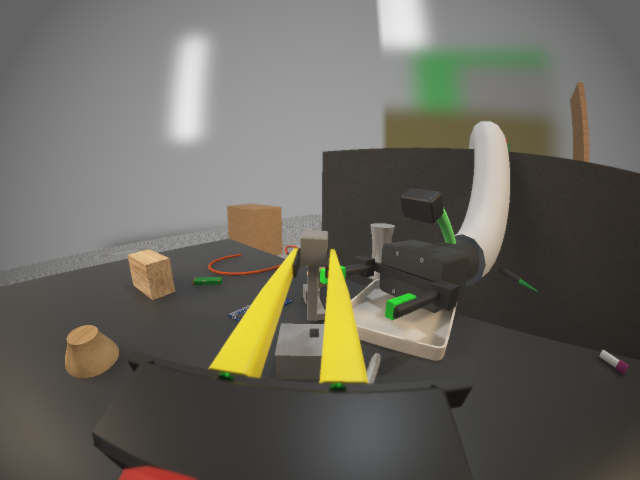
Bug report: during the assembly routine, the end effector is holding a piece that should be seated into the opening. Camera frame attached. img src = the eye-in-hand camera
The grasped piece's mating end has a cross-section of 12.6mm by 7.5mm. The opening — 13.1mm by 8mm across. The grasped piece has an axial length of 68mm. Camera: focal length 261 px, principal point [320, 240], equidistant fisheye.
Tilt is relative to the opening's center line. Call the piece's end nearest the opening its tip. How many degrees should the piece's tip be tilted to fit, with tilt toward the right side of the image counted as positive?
2°
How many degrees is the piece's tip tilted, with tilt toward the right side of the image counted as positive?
-2°
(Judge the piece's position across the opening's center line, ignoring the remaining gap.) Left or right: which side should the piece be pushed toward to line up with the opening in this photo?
right
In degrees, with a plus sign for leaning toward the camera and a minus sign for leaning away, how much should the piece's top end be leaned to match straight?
-5°
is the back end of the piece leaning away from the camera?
no
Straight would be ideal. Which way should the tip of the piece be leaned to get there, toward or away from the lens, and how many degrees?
Toward the lens, 5°
